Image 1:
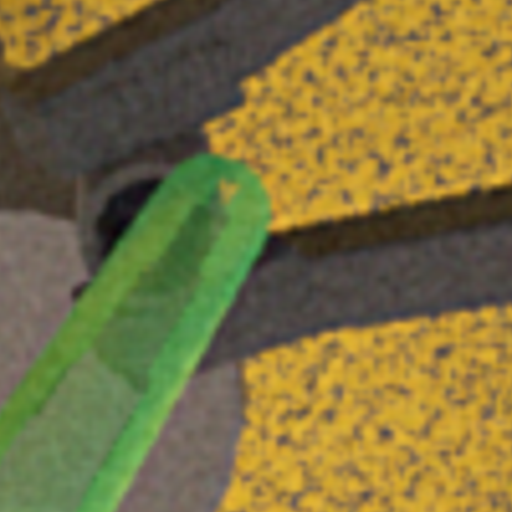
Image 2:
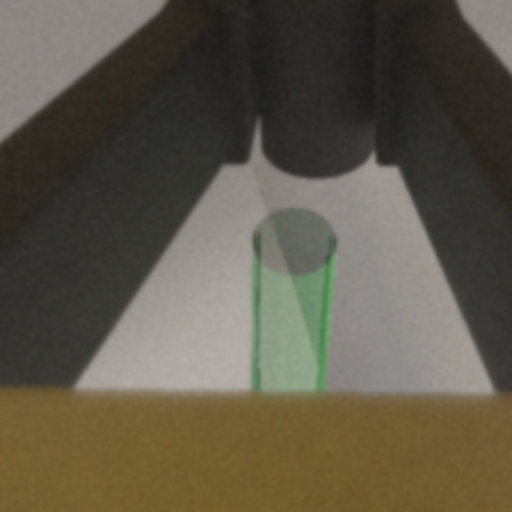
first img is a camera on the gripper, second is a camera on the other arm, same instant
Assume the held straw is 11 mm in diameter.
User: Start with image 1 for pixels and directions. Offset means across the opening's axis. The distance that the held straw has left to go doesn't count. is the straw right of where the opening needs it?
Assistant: yes
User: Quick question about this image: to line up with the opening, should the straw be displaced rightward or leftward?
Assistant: It should be displaced leftward.
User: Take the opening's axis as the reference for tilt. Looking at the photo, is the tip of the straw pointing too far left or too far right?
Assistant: It's pointing too far right.
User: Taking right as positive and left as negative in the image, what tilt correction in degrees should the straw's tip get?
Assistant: -11°
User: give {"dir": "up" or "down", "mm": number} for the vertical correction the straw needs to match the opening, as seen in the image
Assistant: {"dir": "down", "mm": 5.1}
